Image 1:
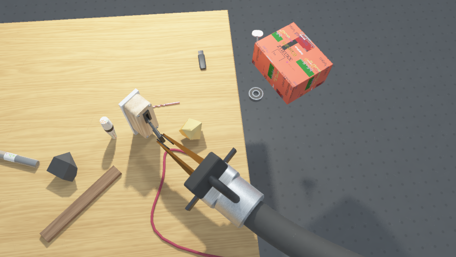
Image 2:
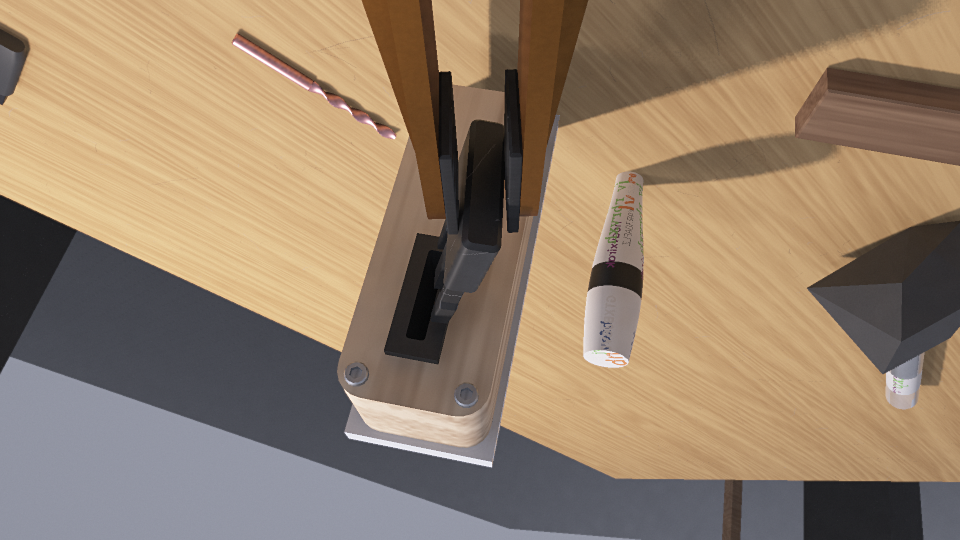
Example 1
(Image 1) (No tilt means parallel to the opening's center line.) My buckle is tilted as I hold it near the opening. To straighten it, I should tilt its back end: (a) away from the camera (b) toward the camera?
a
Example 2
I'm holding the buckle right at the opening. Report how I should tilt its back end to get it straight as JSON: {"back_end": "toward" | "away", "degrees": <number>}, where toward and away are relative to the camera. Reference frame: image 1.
{"back_end": "away", "degrees": 4}
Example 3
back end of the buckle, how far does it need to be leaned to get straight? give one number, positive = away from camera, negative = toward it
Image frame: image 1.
+4°
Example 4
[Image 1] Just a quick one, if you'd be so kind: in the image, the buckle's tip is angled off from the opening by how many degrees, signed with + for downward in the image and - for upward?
-13°
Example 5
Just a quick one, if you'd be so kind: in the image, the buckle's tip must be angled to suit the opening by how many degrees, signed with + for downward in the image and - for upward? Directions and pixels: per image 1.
+13°
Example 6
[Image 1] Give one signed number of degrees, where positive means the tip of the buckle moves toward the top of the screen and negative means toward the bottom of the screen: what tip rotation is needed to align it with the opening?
-13
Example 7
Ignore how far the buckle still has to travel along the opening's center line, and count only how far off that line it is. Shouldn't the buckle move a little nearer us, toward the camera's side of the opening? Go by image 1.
Yes
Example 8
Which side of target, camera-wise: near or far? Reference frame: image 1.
Far.
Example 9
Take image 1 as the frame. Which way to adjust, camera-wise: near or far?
Near.
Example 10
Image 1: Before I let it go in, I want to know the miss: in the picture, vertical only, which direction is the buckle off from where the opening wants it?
Down
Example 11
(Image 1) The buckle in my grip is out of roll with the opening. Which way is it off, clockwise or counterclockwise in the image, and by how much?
Counterclockwise, by 9°.
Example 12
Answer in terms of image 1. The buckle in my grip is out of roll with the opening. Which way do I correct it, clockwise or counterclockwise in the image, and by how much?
Clockwise, by 9°.
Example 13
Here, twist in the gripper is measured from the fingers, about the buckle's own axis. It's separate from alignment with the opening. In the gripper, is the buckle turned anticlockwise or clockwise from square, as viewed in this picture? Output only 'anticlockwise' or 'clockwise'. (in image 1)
clockwise
